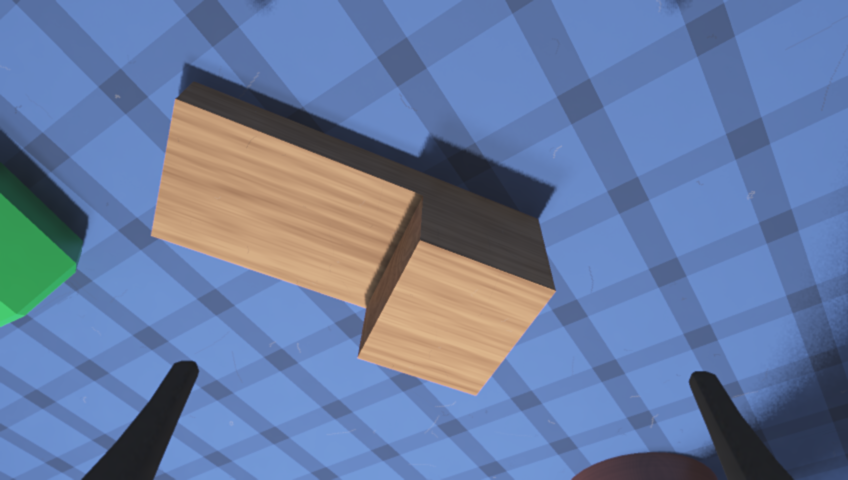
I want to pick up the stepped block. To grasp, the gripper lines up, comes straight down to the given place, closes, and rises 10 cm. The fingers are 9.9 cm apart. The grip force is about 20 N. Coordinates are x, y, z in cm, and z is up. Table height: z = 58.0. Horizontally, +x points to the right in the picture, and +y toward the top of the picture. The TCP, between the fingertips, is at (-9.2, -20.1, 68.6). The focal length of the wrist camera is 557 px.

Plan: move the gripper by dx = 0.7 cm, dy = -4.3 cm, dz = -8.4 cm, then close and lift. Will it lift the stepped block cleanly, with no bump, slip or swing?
Yes

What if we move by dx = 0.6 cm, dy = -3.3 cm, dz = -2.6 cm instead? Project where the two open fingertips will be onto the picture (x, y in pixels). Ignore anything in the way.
(281, 378) and (643, 386)

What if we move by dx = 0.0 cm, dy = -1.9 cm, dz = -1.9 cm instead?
(243, 361) and (640, 369)

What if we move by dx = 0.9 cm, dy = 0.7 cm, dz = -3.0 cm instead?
(274, 255) and (693, 261)
